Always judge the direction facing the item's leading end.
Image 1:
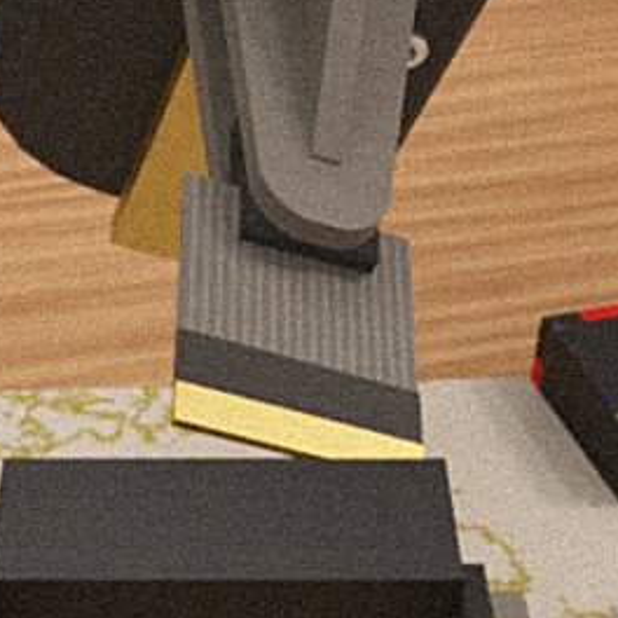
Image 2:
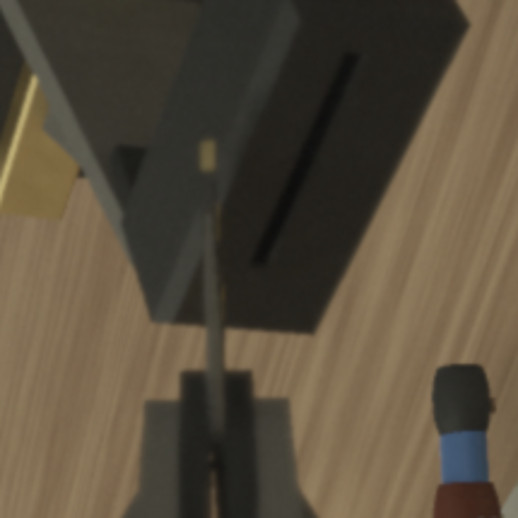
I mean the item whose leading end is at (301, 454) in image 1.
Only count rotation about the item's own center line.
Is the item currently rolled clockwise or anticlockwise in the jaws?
clockwise
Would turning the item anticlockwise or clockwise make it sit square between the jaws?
anticlockwise
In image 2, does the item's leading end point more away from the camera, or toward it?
away
